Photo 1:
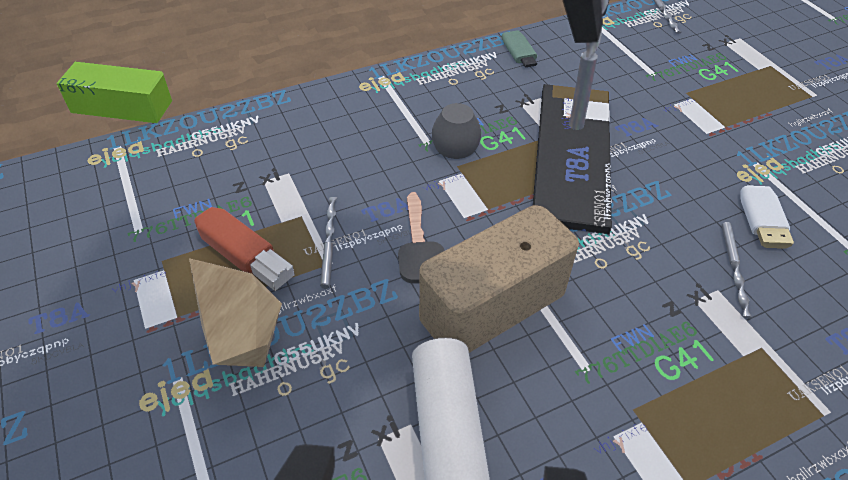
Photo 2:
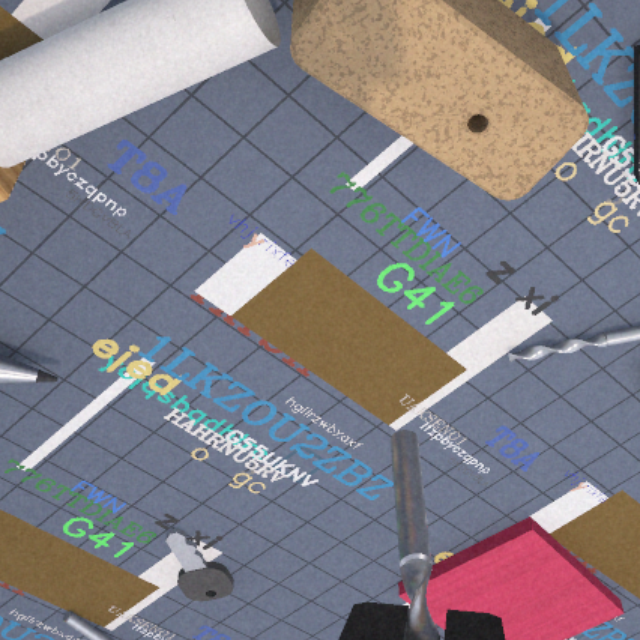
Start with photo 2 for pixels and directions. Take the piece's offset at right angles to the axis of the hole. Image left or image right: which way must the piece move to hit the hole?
Image right
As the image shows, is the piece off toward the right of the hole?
No
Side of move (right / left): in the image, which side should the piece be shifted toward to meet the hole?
Right
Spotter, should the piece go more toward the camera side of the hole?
Yes
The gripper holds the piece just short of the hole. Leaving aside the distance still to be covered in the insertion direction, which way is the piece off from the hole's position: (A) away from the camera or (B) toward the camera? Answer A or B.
A
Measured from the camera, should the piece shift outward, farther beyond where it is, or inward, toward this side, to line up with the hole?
Inward
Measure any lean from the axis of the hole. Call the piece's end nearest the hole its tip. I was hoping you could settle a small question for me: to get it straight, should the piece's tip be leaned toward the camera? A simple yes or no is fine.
Yes
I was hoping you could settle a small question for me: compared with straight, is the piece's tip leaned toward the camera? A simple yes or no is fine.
No
